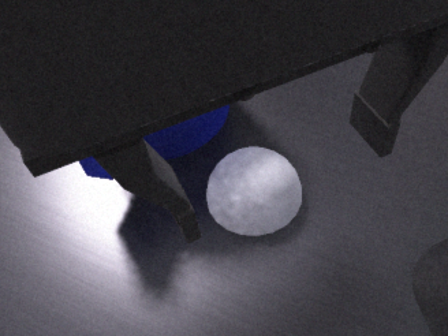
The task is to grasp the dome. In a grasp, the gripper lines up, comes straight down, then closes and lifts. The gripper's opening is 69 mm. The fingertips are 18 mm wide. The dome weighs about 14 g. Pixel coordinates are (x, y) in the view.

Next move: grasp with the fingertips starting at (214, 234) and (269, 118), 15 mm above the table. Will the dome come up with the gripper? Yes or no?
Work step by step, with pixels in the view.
Way in: clear.
The fingers overlap it by 8 mm from their tips.
They meet a corner or a slope.
That's too steep for friction to hold.
Answer: No
